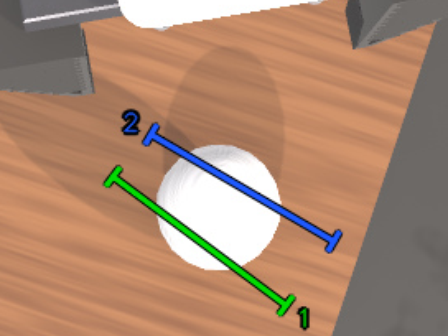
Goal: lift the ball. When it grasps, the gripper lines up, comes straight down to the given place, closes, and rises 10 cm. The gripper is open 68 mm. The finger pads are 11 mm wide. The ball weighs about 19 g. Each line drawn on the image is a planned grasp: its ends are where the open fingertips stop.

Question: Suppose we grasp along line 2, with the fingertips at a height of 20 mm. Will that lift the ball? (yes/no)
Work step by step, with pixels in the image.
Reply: Open fingertips: (151, 134) and (333, 241)
Way in: clear.
The fingers overlap it by 18 mm from their tips.
Width at the pads: 37 mm
Once gripped, the pads press on it about 10° from head-on.
Weight: about 19 g
Center of mass: (218, 207), 9 mm horizontally from the middle of where it's gripped
The pads can hold that.
Answer: yes
